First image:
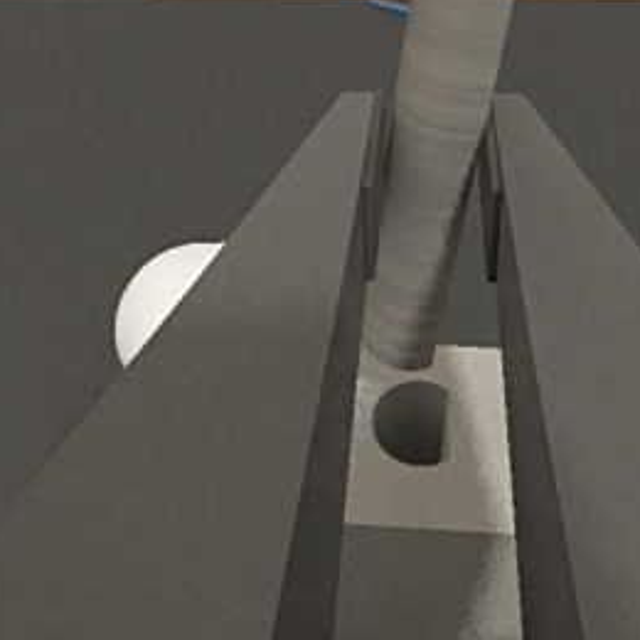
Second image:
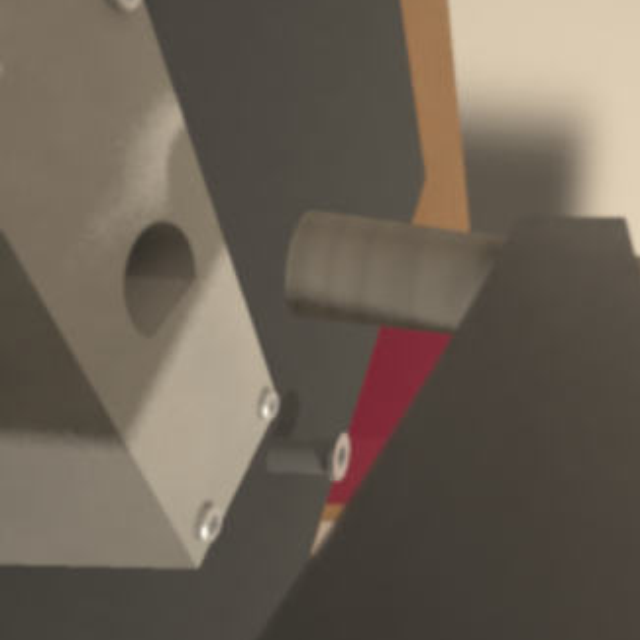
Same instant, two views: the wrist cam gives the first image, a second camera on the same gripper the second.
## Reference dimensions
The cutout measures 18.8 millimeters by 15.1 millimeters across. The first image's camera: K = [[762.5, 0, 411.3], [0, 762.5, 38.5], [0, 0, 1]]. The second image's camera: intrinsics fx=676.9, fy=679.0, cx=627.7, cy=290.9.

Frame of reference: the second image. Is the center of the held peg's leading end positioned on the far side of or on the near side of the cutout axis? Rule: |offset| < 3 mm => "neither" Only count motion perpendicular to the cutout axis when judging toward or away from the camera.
neither

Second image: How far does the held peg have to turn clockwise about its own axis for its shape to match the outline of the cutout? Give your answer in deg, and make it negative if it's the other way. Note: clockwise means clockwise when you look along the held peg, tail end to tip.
0.0

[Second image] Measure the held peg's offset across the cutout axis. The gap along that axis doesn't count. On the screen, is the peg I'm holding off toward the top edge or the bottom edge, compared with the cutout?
top

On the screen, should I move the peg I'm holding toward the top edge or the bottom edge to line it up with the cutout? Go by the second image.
bottom

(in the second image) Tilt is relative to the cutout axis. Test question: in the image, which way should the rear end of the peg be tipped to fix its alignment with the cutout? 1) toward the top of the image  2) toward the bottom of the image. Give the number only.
1

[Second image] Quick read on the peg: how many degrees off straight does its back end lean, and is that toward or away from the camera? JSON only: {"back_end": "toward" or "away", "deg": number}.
{"back_end": "away", "deg": 3.3}

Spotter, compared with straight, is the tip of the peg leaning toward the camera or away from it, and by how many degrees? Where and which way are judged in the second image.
Toward the camera, 3.3°
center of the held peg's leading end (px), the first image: x=405, y=332
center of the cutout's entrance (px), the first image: x=419, y=421
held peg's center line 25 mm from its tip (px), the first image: x=426, y=226
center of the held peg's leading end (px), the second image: x=306, y=264
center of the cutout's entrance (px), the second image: x=162, y=280
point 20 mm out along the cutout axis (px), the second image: x=294, y=288
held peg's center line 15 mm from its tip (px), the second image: x=403, y=276
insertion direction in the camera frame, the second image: [-0.99, -0.06, -0.08]
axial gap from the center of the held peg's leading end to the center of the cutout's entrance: 22.2 mm
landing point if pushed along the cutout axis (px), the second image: x=158, y=255
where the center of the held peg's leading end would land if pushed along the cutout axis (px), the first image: x=399, y=414

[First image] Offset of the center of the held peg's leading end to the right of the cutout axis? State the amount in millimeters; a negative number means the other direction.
-4.0

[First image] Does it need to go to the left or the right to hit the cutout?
right
